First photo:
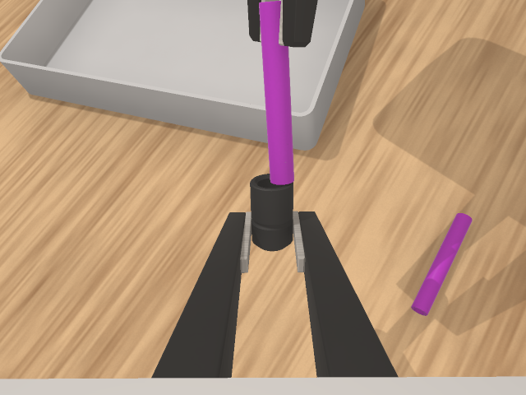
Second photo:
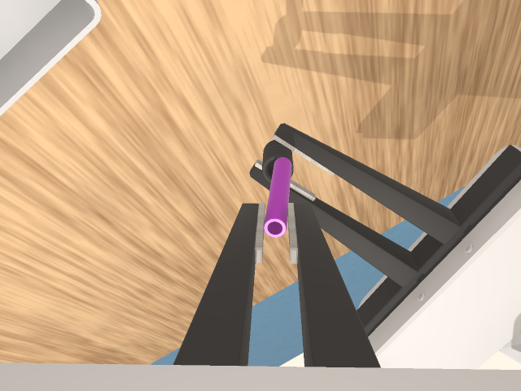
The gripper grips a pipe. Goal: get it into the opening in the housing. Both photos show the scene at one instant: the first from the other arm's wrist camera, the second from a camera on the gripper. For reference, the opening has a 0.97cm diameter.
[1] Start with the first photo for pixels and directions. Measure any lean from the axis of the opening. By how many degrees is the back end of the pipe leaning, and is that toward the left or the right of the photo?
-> 2.8°, toward the left.
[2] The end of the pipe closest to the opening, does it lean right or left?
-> It leans right.
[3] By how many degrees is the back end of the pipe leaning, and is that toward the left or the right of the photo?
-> 2.8°, toward the left.
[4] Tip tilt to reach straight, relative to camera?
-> 2.5° away from the camera.
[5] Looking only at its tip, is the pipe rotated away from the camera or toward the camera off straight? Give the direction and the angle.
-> Toward the camera, 2.5°
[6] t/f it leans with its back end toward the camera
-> false
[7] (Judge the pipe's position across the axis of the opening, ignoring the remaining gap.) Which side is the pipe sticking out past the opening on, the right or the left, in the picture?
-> right
